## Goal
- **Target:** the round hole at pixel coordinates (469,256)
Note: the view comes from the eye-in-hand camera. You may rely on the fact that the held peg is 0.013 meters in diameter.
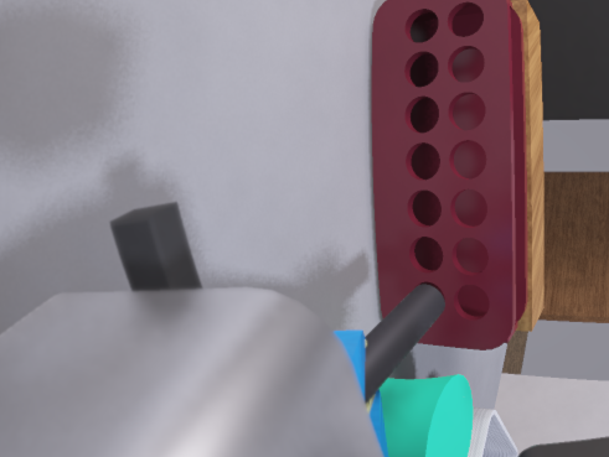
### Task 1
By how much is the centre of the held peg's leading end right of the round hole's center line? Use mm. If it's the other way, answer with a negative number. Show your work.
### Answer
Tip at (428, 300), round hole at (469, 256)
Gap along the axis ≈ 24.0 mm
Pushed straight in, it lands at (452, 283)
Its miss has a component of 18.3 px left
Scale that way ≈ 2.38 px/mm
Offset = 18.3 / 2.38 = 7.7 mm
Answer: -7.7
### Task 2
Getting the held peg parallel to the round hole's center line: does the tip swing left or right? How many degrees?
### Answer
Left, 4°
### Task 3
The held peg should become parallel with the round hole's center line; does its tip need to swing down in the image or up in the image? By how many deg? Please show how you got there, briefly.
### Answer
Tip at (428, 300)
30 mm back along its center line: (384, 347)
If it were straight, that would be at (387, 329)
The difference has a component of 20.3 px down in the image
At about 3.11 px/mm, that's 20.3 / 3.11 = 6.5 mm
Its tail end leans asin(6.5 / 30) = 13° that way, so its tip points up in the image
Answer: Down, 13°
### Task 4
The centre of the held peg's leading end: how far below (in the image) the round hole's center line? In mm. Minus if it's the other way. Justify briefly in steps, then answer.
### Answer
Tip at (428, 300), round hole at (469, 256)
Gap along the axis ≈ 24.0 mm
Pushed straight in, it lands at (452, 283)
Its miss has a component of 28.4 px down in the image
Scale that way ≈ 2.45 px/mm
Offset = 28.4 / 2.45 = 11.6 mm
Answer: 11.6
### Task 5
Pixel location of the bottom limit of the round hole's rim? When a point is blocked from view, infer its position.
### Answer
(470, 275)
